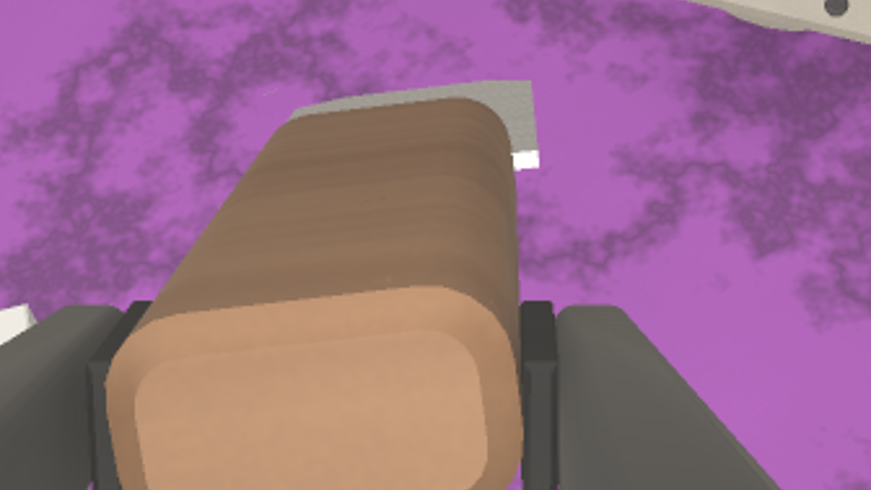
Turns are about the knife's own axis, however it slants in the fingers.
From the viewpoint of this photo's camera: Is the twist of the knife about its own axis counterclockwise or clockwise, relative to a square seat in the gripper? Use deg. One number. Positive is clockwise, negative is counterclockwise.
-7

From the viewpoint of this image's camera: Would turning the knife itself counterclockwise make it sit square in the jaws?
no

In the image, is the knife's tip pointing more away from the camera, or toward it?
away

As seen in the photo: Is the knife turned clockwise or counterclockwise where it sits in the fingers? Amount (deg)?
counterclockwise, 7 degrees

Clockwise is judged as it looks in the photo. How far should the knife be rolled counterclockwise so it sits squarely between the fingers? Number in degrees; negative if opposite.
-7
